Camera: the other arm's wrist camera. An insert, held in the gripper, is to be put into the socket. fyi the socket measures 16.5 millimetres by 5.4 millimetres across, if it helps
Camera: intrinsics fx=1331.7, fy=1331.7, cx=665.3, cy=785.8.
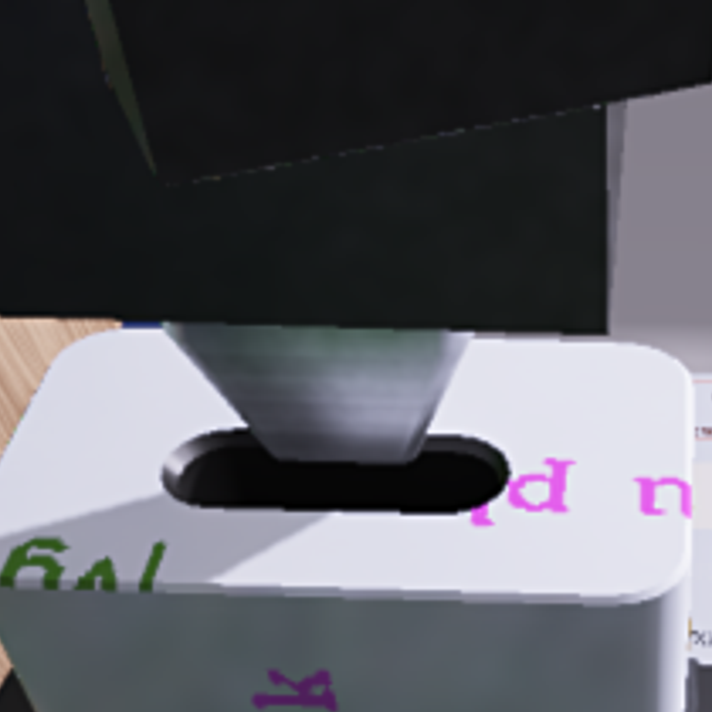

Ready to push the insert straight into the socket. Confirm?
Yes. It's lined up and straight, so slide it straight in.
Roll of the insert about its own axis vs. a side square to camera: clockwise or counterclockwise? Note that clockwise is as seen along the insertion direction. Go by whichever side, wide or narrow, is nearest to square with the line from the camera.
clockwise
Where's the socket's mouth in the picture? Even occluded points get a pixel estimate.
(337, 470)
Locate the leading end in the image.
(344, 450)
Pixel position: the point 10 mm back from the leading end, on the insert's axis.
(308, 266)
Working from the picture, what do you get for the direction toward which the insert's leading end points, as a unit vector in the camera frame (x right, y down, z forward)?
[-0.02, 0.63, 0.78]
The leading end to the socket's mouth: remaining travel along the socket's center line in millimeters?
1.0 mm
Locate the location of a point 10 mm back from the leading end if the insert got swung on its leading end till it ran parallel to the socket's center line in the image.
(308, 266)
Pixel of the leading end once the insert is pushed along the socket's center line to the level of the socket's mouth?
(347, 466)
